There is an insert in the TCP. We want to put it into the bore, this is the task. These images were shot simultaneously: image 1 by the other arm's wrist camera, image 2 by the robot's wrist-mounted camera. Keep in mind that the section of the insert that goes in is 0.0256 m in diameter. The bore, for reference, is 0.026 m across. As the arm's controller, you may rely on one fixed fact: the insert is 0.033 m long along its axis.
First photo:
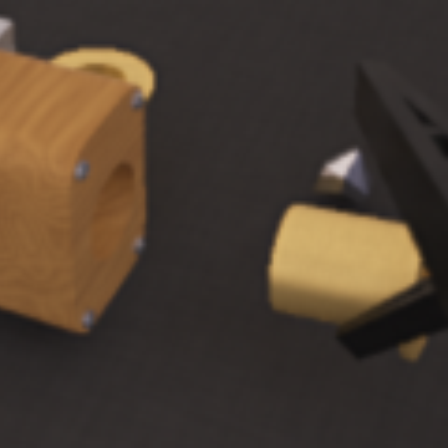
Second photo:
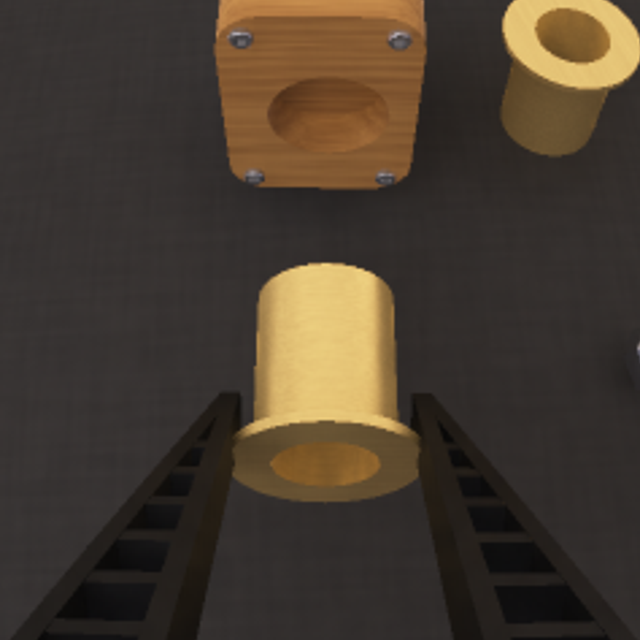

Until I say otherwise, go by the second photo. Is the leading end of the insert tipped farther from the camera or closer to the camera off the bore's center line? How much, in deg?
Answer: 6 deg farther

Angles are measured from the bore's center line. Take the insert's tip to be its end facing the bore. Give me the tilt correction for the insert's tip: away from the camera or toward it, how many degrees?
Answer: Toward the camera, 6°
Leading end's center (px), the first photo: (288,257)
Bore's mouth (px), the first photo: (113,211)
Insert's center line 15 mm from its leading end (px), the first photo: (349,269)
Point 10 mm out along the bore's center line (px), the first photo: (150,222)
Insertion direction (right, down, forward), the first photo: [-0.92, -0.24, 0.32]
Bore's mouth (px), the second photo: (328,116)
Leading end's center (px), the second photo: (326,303)
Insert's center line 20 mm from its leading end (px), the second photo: (325,396)
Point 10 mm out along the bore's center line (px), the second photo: (328,153)
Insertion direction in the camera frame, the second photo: [0.00, -0.95, 0.32]
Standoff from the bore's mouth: 46.0 mm
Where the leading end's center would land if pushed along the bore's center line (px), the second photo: (328,112)
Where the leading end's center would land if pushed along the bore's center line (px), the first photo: (113,207)

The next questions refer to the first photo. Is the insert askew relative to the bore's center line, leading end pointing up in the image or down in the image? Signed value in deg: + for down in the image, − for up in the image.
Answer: 4

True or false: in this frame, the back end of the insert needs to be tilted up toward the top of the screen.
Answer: False
